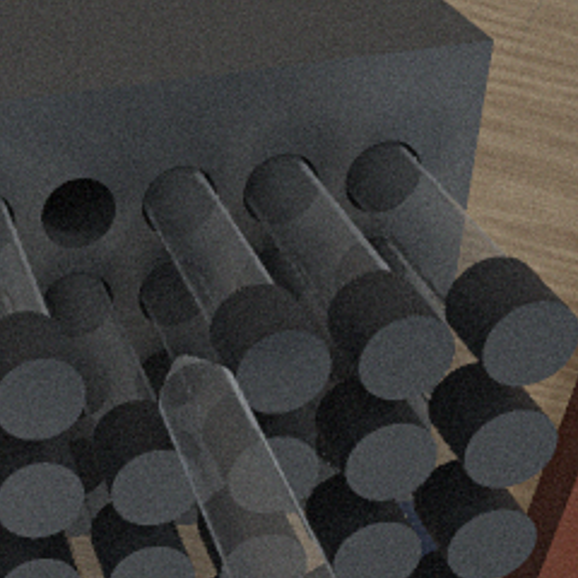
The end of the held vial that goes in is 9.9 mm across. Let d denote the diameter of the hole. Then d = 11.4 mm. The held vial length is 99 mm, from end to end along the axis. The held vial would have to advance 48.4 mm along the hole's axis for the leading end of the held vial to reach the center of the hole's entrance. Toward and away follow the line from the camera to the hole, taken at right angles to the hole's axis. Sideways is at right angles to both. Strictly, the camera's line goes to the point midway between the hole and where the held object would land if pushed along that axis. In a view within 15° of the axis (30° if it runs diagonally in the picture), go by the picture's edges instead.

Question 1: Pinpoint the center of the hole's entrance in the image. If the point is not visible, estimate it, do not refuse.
(78, 213)

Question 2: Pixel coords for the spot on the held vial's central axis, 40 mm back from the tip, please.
(260, 532)

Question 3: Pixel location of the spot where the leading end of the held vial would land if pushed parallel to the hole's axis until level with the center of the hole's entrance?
(107, 215)

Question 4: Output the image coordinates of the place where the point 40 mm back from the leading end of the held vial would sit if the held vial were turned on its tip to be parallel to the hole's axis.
(269, 532)

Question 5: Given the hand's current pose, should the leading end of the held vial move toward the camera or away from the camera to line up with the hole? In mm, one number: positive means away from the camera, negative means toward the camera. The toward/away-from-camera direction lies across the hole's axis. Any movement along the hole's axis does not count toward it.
-3

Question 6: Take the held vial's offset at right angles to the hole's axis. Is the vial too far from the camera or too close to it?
Too far from the camera, by 3 mm.

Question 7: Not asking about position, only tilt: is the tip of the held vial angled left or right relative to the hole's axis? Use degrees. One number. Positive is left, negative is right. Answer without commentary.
-1
